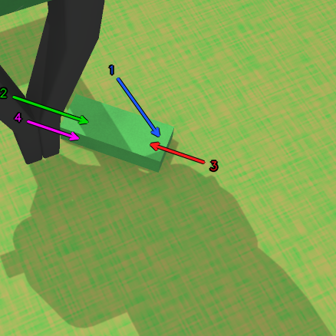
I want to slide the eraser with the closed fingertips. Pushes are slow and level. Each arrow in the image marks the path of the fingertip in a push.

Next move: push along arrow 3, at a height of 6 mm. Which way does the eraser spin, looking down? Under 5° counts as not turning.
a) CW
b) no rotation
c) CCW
b
